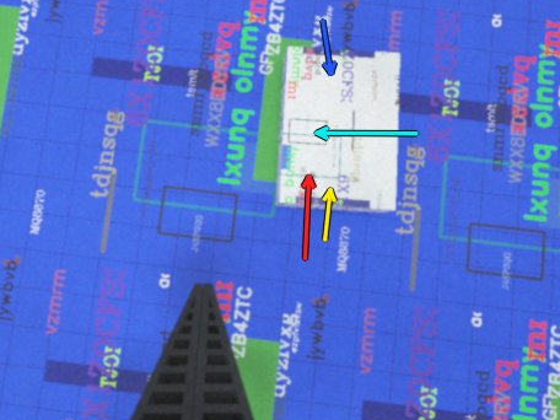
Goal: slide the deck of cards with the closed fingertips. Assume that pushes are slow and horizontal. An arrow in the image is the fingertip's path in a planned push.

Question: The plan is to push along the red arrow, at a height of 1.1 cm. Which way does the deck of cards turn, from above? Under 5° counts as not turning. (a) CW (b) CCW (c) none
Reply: a
